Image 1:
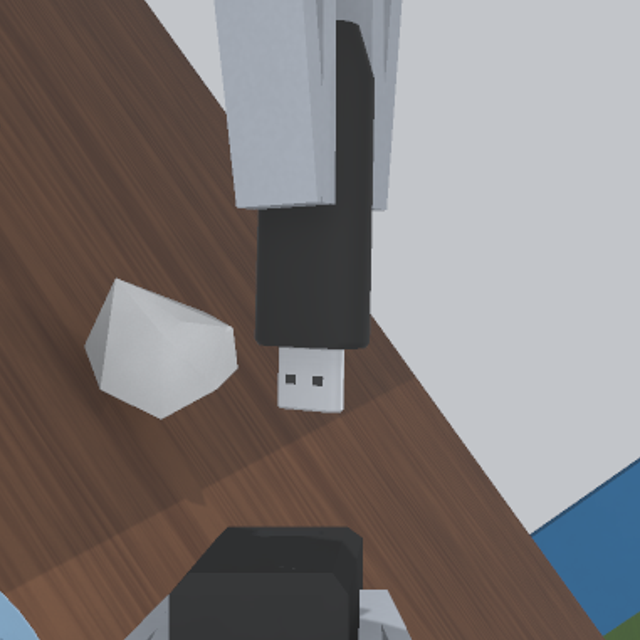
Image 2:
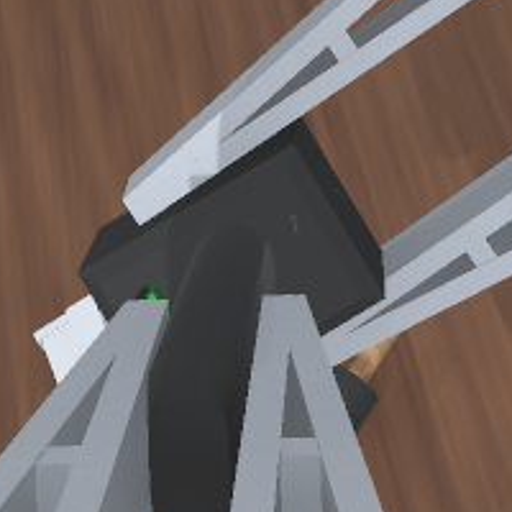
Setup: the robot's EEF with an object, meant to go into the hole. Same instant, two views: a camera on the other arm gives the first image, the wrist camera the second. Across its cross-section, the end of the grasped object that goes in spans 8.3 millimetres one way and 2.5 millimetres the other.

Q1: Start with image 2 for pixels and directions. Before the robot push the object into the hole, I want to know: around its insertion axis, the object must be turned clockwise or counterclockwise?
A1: Counterclockwise
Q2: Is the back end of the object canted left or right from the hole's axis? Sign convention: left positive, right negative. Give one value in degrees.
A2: 1
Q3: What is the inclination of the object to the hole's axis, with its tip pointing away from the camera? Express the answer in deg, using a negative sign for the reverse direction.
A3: 1
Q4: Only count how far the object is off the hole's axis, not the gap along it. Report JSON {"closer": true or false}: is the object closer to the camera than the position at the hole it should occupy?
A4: {"closer": true}
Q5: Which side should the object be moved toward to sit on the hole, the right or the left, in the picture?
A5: left
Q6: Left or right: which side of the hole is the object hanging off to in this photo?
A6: right
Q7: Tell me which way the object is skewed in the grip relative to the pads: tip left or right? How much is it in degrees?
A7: right, 1°
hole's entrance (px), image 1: [287, 533]
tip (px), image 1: [310, 409]
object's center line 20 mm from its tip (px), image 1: [314, 229]
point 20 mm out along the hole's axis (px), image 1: [285, 368]
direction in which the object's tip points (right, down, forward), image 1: [-0.02, 1.00, -0.05]
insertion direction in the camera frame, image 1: [0.01, 1.00, -0.05]
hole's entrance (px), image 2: [165, 325]
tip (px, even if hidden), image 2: [241, 277]
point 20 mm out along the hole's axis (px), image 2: [141, 404]
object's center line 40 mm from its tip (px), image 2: [195, 455]
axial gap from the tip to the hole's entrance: 16.3 mm
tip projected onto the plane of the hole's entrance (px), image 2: [251, 225]
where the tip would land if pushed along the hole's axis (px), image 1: [311, 558]
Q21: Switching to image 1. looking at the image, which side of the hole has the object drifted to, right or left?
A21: right
